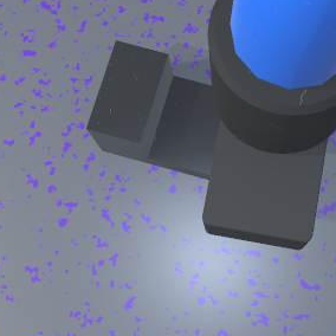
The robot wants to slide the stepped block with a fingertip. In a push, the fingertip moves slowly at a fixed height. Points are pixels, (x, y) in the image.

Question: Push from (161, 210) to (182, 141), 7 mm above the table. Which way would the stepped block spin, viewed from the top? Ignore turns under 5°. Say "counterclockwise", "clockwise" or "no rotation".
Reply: counterclockwise
